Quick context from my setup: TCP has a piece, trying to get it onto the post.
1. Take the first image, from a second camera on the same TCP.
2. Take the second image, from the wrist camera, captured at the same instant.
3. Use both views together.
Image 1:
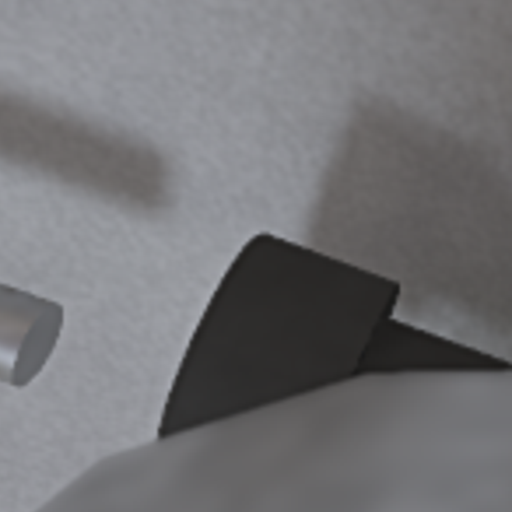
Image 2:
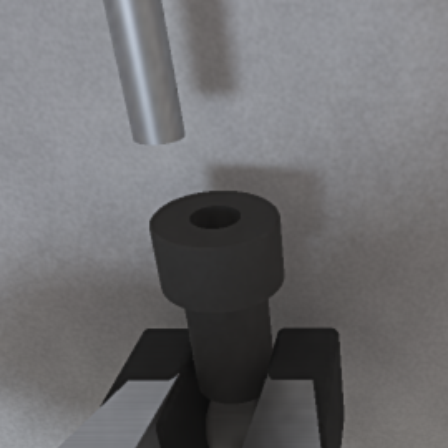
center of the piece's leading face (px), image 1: (211, 343)
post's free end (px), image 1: (38, 345)
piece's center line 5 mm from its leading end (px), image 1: (291, 371)
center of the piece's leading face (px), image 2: (215, 217)
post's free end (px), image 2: (159, 137)
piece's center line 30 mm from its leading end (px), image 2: (239, 397)
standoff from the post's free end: 10.0 mm
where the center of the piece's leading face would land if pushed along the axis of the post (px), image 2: (202, 137)
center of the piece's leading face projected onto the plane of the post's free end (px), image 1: (47, 285)

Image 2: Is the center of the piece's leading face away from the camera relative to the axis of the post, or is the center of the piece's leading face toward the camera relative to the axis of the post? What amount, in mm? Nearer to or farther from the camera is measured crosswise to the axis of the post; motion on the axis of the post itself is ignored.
toward, 1.6 mm

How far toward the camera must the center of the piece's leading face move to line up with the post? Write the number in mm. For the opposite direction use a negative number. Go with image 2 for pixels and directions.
-1.6

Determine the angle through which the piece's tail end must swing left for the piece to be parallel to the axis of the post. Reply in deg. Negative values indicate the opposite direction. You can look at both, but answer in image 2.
-1

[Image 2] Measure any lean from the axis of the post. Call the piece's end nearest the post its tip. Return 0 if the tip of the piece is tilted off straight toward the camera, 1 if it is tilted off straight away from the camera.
0

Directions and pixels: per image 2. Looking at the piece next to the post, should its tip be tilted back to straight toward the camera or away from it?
Its tip should be tilted back away from the camera.
